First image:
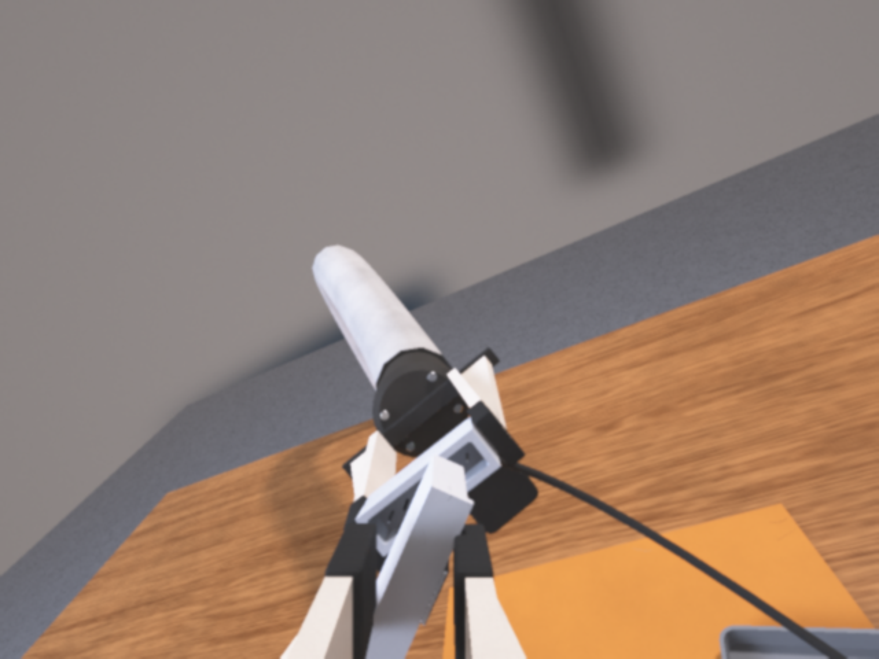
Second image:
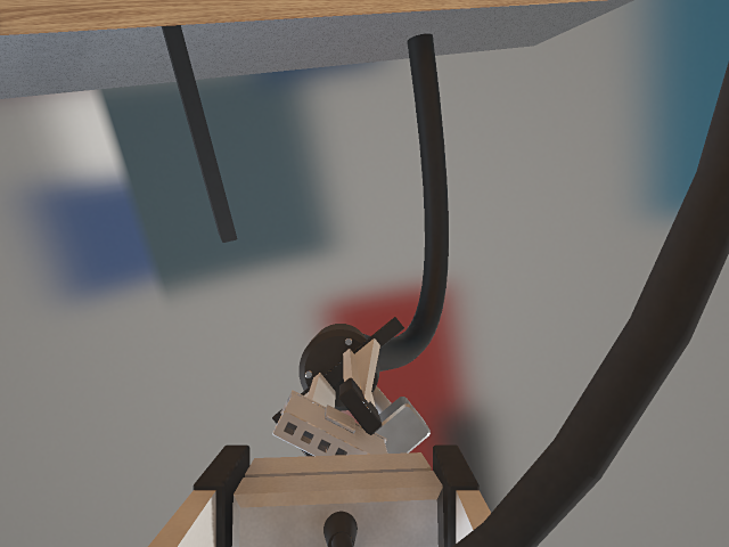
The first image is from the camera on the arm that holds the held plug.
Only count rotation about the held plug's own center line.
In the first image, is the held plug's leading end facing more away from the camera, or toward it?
away
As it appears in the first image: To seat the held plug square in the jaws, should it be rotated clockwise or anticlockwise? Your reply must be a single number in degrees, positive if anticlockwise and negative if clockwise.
24
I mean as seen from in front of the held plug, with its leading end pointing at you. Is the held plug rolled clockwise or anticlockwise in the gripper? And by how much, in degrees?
anticlockwise, 24°
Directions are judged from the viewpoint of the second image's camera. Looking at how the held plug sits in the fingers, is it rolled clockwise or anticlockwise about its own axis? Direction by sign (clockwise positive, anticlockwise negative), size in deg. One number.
-24
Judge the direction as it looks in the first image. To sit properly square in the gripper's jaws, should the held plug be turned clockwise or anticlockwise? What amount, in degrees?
anticlockwise, 24°
